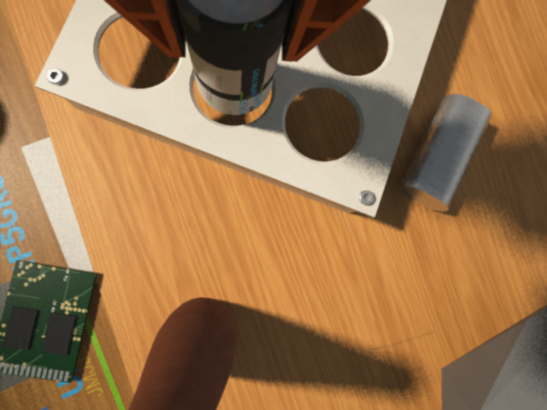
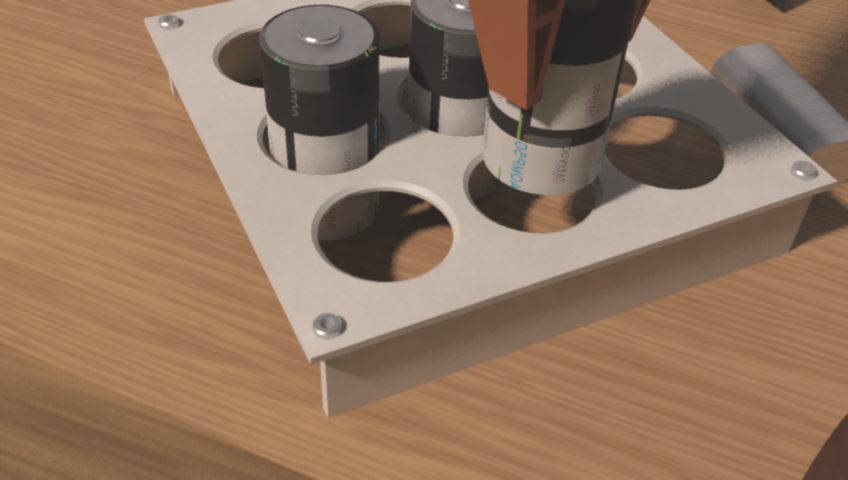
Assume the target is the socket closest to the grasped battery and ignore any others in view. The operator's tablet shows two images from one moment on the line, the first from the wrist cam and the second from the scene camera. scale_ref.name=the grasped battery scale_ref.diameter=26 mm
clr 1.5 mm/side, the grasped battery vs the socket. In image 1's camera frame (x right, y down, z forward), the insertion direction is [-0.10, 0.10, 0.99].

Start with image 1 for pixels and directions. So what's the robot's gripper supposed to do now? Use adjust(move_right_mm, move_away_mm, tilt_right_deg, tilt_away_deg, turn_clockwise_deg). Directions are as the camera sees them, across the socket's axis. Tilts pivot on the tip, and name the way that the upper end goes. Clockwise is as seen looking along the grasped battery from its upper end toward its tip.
adjust(-0.6, 0.7, 0, 0, 0)
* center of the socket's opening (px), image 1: x=232, y=86
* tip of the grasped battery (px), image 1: x=234, y=78
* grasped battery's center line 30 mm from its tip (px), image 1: x=234, y=26
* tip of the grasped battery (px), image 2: x=541, y=156
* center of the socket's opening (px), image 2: x=532, y=185
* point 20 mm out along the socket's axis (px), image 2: x=544, y=112
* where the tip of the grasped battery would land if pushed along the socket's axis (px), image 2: x=537, y=185
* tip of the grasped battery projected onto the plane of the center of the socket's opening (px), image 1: x=234, y=88
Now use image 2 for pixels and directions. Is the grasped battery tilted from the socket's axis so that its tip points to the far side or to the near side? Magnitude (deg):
0.0°
